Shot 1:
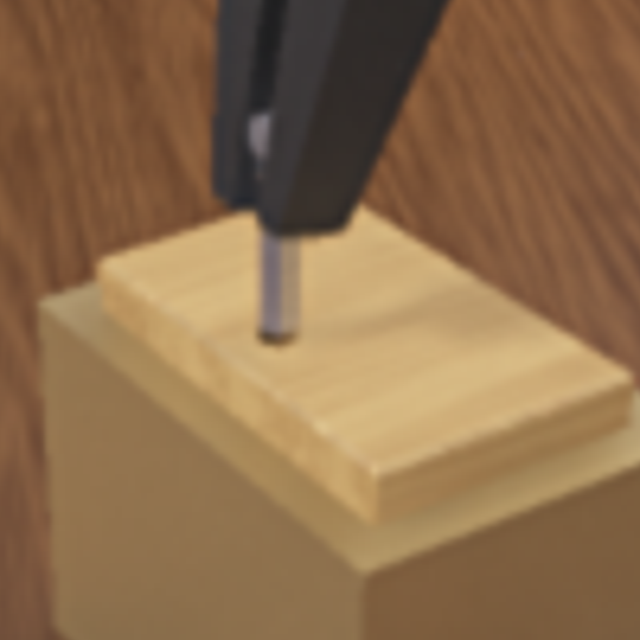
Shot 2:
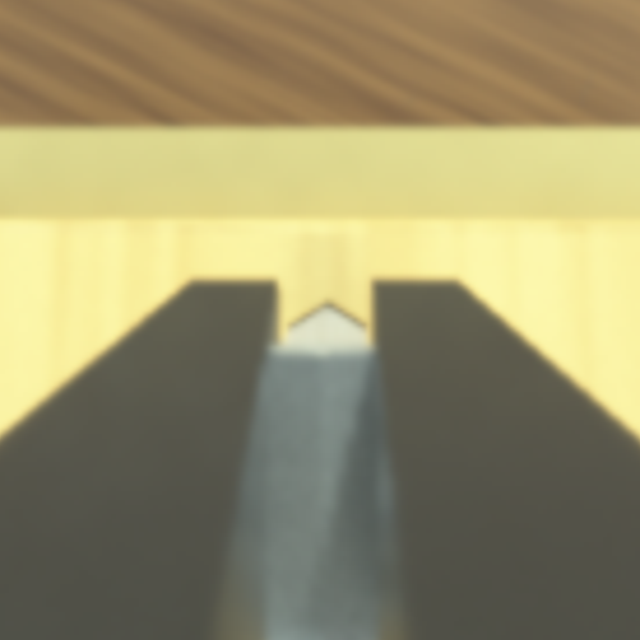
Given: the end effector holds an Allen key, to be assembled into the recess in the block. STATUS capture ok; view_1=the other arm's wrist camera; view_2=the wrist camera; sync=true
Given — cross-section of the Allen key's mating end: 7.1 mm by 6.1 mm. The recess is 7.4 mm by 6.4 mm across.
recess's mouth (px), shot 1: x=277, y=336
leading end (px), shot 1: x=278, y=325
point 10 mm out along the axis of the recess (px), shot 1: x=278, y=281
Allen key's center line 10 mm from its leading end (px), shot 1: x=279, y=270
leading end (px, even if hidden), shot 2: x=327, y=352
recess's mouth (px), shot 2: x=327, y=348
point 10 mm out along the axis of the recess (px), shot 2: x=327, y=362
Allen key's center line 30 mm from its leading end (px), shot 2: x=323, y=403
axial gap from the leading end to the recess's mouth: 2 mm
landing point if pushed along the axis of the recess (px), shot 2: x=327, y=349
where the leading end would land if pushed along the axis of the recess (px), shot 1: x=278, y=336
